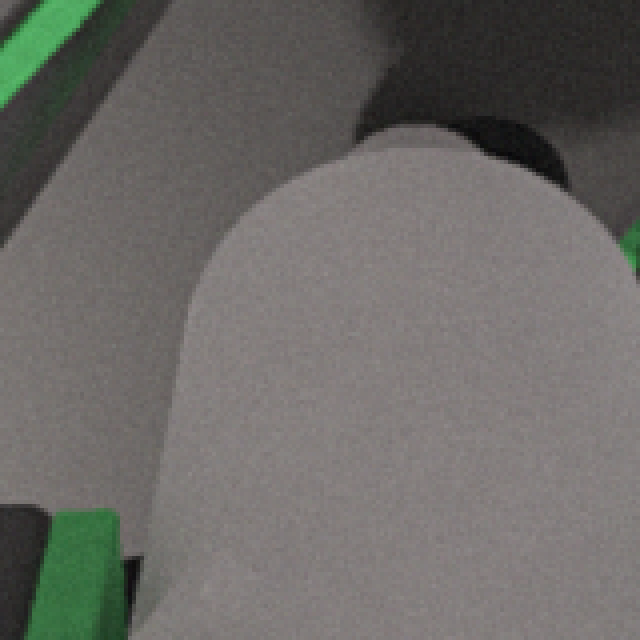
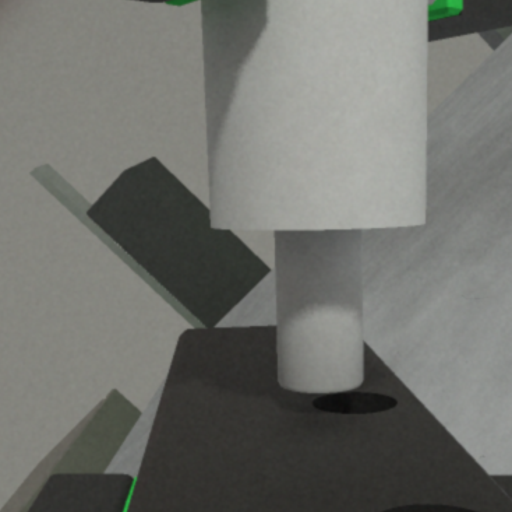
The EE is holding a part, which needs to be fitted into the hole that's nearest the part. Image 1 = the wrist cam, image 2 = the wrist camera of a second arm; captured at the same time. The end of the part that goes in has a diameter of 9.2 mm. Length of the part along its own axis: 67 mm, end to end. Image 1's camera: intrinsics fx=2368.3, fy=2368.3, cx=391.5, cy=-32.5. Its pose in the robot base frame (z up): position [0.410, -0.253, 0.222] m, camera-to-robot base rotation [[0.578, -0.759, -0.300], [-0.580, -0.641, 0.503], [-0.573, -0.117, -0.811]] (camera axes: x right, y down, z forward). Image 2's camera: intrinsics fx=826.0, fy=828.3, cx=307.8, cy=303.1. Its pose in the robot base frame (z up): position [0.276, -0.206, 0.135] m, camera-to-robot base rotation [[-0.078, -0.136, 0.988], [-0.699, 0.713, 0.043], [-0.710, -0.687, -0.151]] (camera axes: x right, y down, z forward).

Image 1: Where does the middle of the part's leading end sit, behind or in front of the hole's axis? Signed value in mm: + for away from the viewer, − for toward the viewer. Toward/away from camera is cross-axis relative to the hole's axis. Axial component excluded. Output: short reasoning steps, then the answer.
Image 1: leading end at [415, 198], hole at [485, 193]
Image 2: leading end at [320, 383], hole at [354, 402]
Let g be the gap along the axis, d the offset away from image 1's camera, and s the offset to the right in image 1
s ≈ -3.9 mm
In image 1 it looks 0.0 mm out along the axis: 0.45 g + 0.89 d + 0.03 s = 0.0
In image 2 it looks 2.1 mm out along the axis: 0.97 g - 0.18 d + 0.18 s = 2.1
Solving: g = 2.7 mm, d = -1.2 mm
So: -1.2
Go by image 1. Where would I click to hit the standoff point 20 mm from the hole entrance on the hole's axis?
[498, 382]
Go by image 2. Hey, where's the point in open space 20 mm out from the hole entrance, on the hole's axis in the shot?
[351, 219]
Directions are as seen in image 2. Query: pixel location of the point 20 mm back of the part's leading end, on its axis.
[317, 195]
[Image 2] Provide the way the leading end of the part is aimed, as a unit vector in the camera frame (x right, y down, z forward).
[0.02, 0.99, 0.14]
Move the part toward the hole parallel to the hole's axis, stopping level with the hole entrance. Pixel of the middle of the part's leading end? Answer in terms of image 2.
[321, 407]
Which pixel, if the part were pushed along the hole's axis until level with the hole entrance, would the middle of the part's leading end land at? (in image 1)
[415, 176]
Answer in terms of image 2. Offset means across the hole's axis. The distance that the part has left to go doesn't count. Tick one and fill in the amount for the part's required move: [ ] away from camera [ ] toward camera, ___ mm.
Away from camera, 1.8 mm
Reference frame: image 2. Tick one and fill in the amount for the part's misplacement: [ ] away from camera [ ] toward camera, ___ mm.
Toward camera, 1.8 mm
